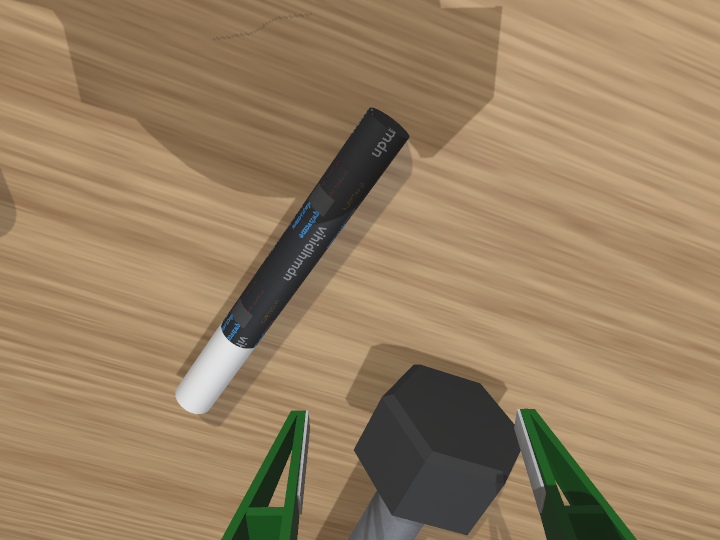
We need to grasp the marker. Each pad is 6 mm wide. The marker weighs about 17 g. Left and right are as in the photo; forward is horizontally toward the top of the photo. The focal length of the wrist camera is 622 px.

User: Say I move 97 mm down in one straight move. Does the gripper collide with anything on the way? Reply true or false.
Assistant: true
